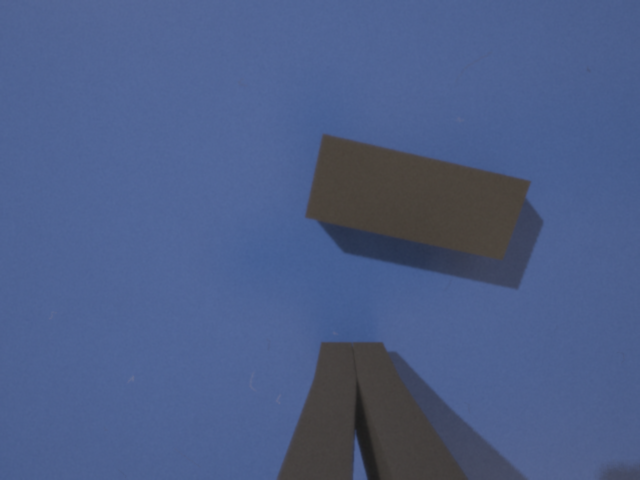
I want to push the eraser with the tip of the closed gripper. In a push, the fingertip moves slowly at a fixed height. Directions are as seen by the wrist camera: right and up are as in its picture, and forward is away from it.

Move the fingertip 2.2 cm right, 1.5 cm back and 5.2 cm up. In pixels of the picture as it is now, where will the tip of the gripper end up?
(430, 202)

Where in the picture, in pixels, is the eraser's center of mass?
(411, 195)

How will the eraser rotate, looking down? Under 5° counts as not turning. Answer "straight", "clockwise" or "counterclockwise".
counterclockwise
